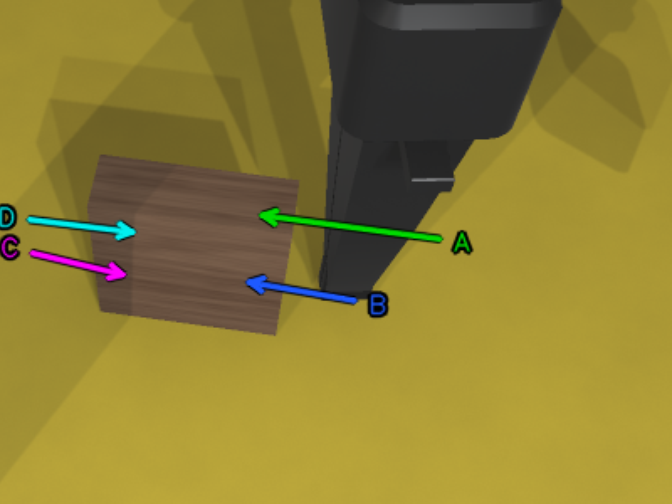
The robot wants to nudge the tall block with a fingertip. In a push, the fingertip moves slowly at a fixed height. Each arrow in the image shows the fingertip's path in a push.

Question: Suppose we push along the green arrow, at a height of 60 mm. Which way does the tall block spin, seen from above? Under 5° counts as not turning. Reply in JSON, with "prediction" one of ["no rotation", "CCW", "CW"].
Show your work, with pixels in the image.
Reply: The push goes from (439, 239) to (262, 215).
In the image, it goes mostly left.
The center of mass is at (193, 250). Projected to the push's height, it's at (194, 205).
The push's line passes through the center of mass.
Pushing left, through the center of mass, slides it with almost no turn.
Answer: {"prediction": "no rotation"}
